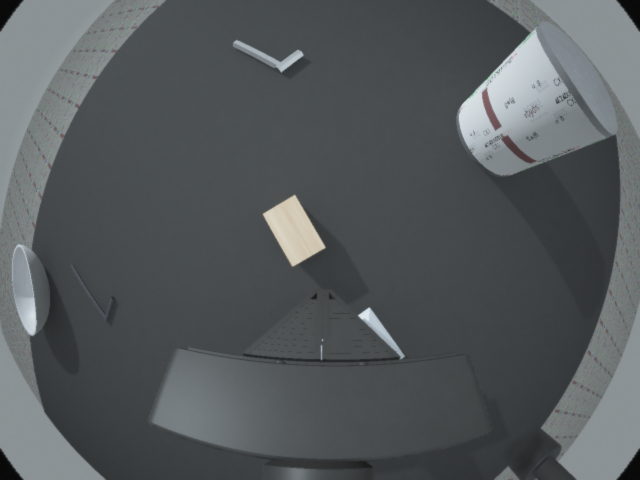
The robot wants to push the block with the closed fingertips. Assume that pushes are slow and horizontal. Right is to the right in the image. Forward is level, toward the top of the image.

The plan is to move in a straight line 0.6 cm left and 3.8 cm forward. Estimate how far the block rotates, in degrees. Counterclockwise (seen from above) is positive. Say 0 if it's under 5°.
20
